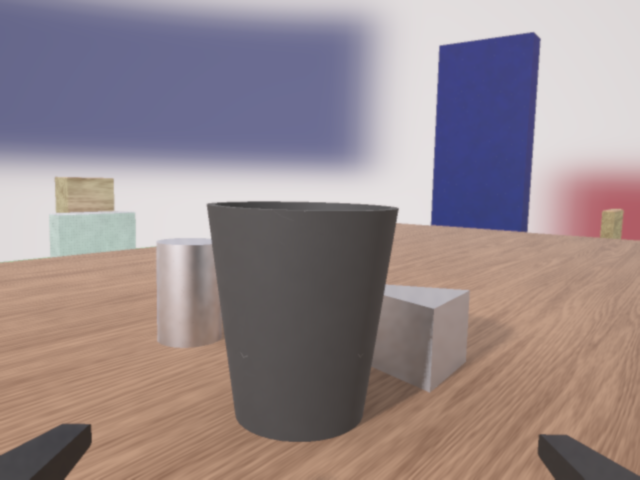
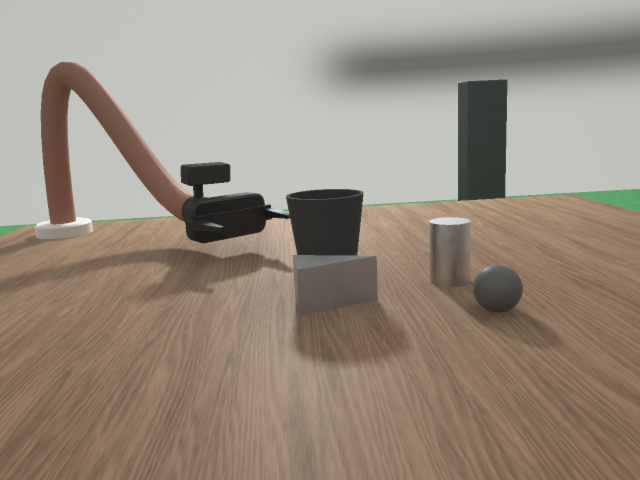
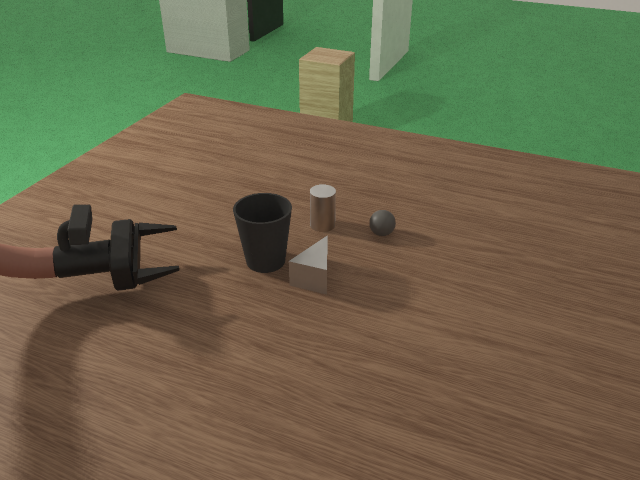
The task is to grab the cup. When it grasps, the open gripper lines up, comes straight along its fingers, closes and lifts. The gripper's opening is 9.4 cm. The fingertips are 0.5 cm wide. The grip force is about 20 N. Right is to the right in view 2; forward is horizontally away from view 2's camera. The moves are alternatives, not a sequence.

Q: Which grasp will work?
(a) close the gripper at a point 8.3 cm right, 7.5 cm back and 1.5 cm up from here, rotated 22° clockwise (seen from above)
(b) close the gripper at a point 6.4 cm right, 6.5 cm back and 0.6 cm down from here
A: (a)
